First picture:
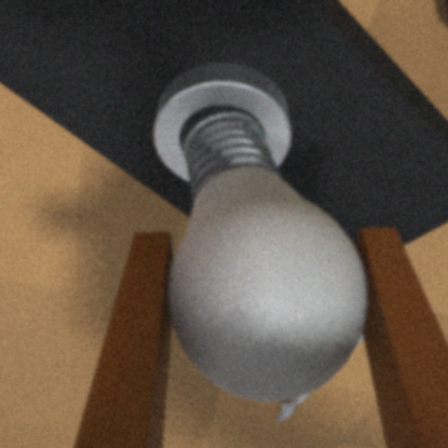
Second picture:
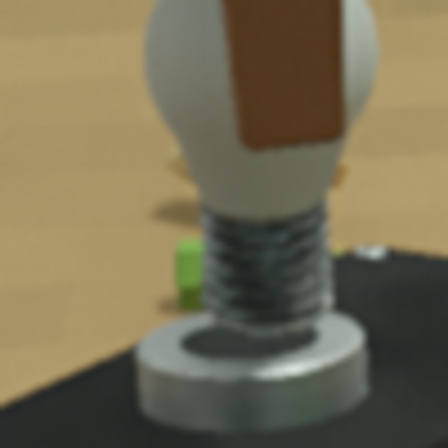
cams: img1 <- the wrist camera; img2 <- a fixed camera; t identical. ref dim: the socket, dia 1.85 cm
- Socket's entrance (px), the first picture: [222, 140]
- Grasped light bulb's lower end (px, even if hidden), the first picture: [223, 143]
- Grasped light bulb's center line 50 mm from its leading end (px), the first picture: [292, 381]
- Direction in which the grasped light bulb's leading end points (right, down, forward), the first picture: [-0.19, -0.56, 0.81]
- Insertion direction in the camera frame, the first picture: [0.01, -0.57, 0.82]
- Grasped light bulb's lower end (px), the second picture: [267, 306]
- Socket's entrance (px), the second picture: [249, 339]
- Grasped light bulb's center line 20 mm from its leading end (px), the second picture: [263, 166]
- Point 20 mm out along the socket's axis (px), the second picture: [239, 189]
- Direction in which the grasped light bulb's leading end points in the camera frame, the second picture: [0.03, 0.93, 0.37]
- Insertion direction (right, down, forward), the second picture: [0.07, 0.98, 0.18]
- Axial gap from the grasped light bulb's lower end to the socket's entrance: 4.2 mm
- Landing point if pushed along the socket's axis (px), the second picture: [269, 338]
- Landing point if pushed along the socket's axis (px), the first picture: [224, 130]

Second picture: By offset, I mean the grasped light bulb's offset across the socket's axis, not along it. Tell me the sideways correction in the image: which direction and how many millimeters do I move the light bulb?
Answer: Left, 2.6 mm

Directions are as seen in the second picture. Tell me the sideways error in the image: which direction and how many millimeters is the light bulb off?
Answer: Right, 2.6 mm

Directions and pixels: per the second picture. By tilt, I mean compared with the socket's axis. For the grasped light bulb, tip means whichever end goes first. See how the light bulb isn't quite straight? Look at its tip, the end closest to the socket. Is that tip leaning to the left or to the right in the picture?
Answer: Left

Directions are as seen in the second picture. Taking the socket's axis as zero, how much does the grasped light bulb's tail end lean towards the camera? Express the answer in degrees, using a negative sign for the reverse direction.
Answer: 11

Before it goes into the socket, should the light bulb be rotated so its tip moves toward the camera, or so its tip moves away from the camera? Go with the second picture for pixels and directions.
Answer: It should be rotated so its tip moves toward the camera.

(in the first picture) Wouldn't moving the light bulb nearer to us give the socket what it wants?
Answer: No

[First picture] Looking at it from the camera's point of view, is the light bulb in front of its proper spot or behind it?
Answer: front
